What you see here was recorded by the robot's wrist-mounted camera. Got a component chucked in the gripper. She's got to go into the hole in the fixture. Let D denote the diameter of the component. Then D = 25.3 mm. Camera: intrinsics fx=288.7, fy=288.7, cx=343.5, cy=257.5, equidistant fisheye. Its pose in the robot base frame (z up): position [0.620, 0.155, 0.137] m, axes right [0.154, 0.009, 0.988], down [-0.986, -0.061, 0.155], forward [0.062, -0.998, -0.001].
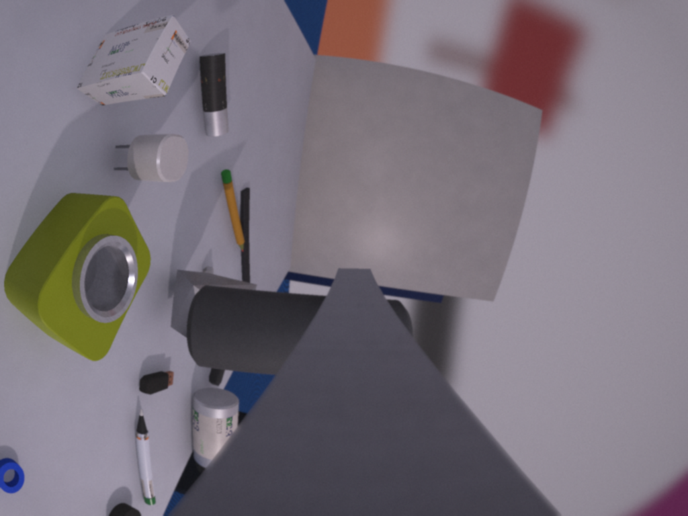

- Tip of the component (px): [198, 325]
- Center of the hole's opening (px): [111, 279]
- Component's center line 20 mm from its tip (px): [260, 332]
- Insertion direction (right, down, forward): [-0.99, -0.15, 0.00]
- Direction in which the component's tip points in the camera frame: [-0.98, -0.09, -0.18]
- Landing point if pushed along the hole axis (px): [88, 290]
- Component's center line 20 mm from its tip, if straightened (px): [258, 339]
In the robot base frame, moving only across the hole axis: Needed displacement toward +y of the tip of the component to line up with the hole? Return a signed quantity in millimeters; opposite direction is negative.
-13.6
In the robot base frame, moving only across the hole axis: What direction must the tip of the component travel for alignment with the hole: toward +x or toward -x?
+x
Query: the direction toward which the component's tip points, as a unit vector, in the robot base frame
[-0.08, 0.17, -0.98]
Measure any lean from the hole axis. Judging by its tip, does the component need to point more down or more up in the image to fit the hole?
up
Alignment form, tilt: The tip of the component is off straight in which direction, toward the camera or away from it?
The tip is off straight by 9° toward the camera.
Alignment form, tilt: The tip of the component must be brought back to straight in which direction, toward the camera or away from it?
The tip must be brought back 9° away from the camera.
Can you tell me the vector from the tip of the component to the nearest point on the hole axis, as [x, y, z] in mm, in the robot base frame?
[4.1, -13.6, 0.0]
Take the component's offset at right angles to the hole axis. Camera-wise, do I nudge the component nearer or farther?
farther
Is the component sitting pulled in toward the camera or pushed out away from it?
Pulled in toward the camera, 12.3 mm.
